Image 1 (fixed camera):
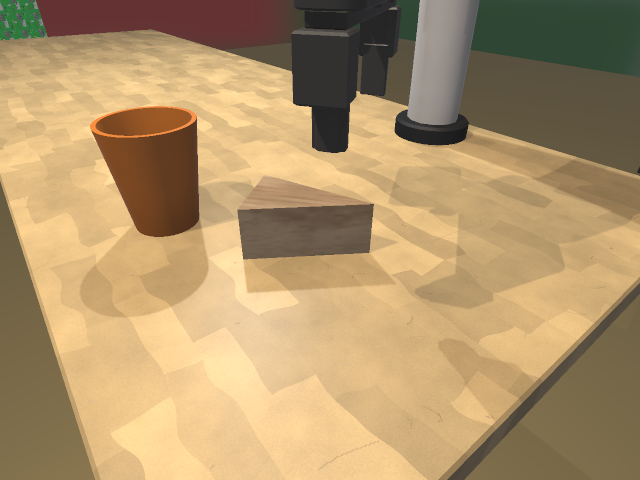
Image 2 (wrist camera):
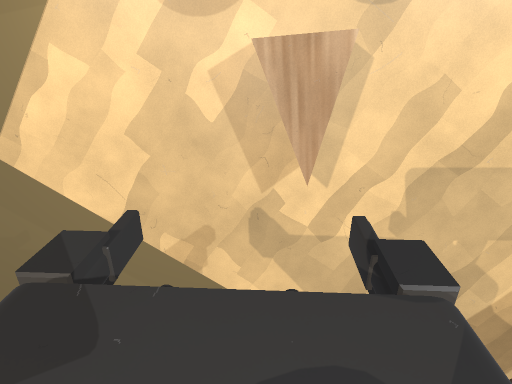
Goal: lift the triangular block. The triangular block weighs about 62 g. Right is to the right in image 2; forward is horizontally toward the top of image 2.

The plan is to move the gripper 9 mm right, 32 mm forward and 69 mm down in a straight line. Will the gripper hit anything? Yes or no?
No
